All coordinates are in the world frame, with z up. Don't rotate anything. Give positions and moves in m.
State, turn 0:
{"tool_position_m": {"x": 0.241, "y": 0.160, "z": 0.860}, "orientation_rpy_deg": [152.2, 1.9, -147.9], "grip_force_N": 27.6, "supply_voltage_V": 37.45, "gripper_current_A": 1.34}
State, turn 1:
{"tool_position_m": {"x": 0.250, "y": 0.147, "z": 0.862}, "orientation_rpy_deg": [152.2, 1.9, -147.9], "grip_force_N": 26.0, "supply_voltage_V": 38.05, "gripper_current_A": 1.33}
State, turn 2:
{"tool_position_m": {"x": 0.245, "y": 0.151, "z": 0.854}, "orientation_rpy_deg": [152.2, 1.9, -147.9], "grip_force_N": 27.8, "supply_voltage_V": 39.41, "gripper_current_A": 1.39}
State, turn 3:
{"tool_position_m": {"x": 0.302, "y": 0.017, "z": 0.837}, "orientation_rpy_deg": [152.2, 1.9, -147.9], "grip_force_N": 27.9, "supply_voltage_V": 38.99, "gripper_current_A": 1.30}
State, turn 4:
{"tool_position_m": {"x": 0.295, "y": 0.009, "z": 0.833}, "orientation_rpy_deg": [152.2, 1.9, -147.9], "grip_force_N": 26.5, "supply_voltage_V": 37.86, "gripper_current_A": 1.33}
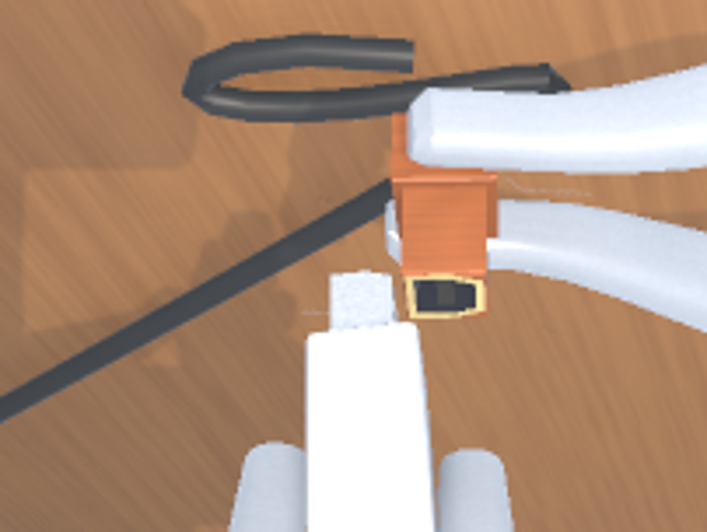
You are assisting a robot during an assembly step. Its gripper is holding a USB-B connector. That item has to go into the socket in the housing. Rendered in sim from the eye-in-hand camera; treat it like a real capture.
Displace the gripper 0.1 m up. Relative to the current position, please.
{"x": 0.000, "y": 0.000, "z": 0.100}

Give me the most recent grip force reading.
26.5 N

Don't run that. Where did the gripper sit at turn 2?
{"x": 0.245, "y": 0.151, "z": 0.854}
